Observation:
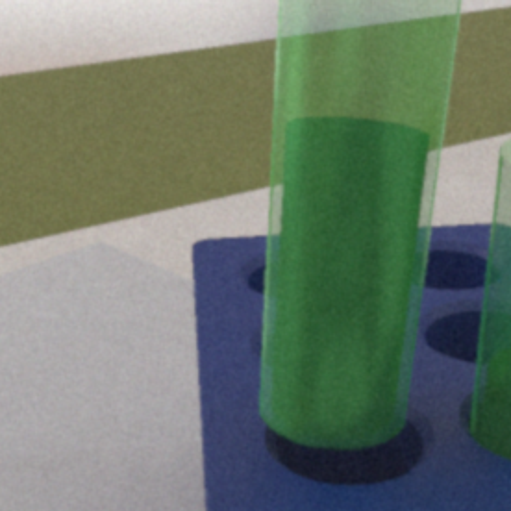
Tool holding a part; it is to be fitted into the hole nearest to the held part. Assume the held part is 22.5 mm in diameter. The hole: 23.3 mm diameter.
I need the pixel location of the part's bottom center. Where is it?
[331, 417]
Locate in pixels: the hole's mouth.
[349, 434]
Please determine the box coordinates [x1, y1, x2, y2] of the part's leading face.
[266, 389, 396, 449]
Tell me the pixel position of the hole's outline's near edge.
[349, 478]
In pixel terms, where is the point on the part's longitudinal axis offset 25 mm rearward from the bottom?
[346, 261]
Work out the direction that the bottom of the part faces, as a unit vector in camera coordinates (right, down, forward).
[-0.08, 0.86, 0.50]
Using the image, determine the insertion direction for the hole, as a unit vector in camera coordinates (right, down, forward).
[0.00, 0.81, 0.58]
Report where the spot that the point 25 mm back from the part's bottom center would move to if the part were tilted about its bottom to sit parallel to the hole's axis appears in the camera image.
[332, 266]
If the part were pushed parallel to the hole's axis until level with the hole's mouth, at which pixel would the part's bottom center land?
[331, 431]
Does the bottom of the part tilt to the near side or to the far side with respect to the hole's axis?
Near side
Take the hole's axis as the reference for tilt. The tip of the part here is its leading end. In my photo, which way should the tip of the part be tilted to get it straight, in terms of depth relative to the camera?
Away from the camera
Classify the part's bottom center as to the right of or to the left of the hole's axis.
Left
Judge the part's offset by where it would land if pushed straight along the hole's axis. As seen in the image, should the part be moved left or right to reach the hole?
Right
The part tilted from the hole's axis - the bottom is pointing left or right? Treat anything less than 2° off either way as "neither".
Left
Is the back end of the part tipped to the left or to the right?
right
